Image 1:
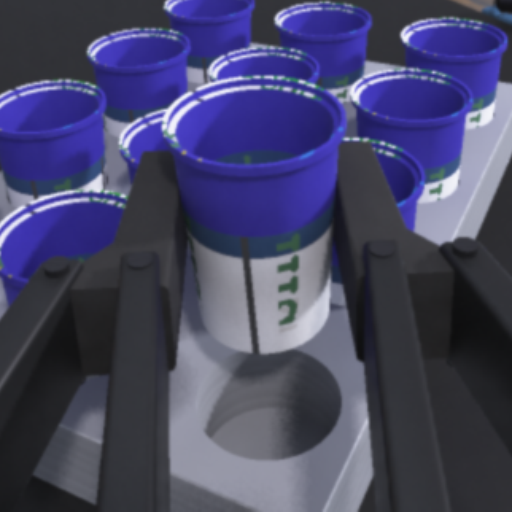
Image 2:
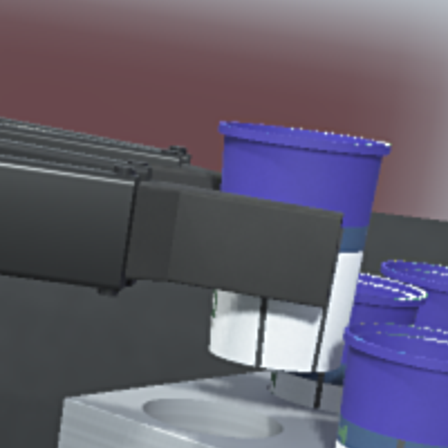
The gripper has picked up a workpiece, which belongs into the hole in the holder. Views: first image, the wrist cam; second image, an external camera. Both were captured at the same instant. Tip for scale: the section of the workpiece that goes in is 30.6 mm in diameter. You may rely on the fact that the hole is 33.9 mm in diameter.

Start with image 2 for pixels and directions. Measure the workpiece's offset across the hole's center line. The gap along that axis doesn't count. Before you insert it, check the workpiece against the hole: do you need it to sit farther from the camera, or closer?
Farther
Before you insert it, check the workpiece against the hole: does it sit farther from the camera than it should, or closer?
Closer
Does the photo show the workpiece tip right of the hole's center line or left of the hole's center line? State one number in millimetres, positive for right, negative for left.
12
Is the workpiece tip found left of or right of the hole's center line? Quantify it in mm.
right, 12 mm
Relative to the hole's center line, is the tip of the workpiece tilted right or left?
right
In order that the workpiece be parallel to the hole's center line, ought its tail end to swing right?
yes
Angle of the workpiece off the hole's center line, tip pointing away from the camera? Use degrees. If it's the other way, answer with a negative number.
-1
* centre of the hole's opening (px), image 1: (268,398)
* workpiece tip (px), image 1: (264,304)
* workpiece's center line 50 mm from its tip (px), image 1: (254,121)
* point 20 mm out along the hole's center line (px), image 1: (265,330)
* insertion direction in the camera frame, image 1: [0.04, 0.93, 0.38]
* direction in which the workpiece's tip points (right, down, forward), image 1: [0.05, 0.91, 0.41]
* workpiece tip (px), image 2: (274,356)
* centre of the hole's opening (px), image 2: (212,417)
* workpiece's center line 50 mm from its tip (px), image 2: (304,138)
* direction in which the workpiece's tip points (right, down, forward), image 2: [-0.12, 0.95, 0.27]
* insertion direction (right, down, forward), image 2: [-0.16, 0.95, 0.28]
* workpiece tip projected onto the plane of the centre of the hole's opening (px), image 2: (262,426)
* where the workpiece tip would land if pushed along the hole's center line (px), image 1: (267,360)
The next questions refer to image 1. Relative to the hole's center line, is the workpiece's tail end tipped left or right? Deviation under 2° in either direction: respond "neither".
neither
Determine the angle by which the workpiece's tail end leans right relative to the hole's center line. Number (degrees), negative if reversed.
-1
